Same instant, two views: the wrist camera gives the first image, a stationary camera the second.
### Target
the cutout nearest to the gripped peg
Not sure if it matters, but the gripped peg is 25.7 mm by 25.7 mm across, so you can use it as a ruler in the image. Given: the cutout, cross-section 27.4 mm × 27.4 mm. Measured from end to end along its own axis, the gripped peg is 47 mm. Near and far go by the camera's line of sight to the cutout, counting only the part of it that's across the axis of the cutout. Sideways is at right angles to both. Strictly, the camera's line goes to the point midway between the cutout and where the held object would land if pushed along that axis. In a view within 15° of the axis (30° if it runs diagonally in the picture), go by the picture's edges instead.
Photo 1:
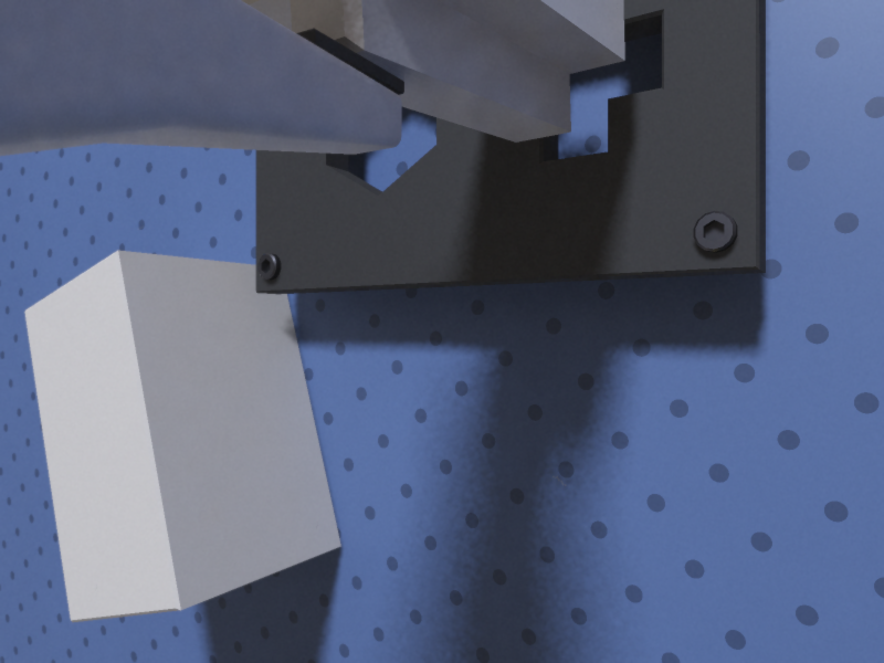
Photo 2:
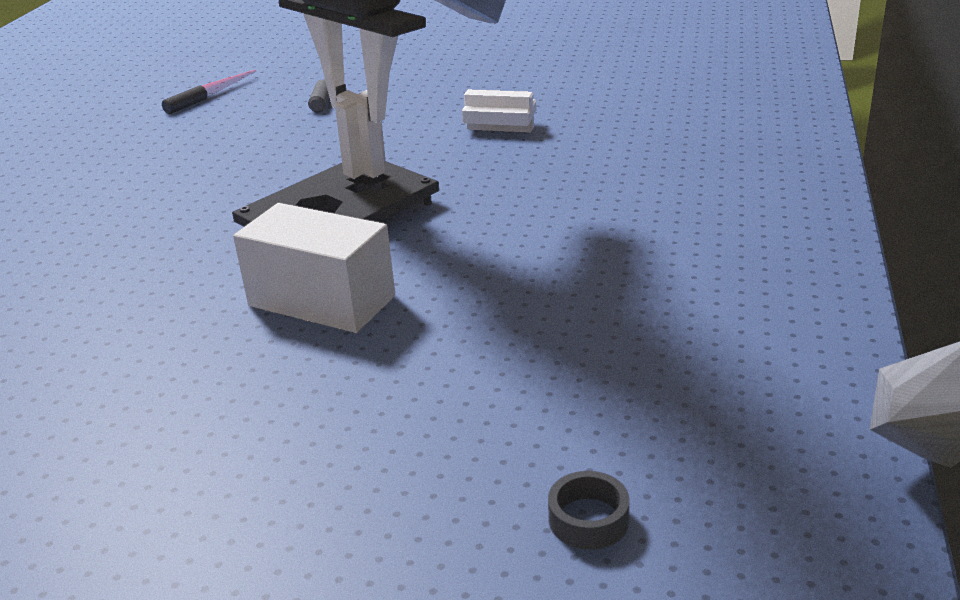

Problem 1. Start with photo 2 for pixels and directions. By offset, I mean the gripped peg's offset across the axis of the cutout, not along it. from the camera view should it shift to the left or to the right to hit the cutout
to the right
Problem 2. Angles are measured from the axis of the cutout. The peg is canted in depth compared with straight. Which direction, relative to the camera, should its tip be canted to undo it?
Toward the camera
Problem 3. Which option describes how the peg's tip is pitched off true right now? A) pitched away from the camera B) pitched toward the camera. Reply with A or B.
A
